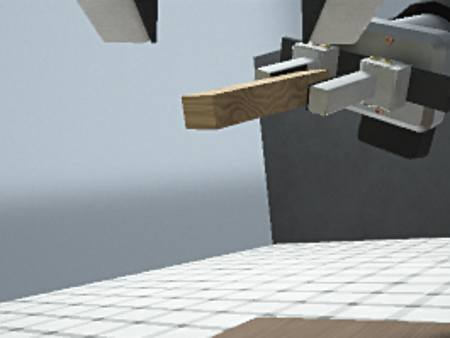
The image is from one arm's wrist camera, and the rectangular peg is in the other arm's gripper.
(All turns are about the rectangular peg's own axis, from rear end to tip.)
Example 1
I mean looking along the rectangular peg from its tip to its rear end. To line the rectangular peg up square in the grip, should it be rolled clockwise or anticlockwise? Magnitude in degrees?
17.1° clockwise
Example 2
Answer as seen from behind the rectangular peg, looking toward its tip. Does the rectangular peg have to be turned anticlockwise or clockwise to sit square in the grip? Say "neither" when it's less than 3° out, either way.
anticlockwise
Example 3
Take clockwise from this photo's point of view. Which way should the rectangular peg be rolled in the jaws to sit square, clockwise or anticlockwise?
clockwise
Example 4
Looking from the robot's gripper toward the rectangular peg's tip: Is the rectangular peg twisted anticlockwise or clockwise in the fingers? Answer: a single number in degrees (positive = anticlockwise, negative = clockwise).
-17.1
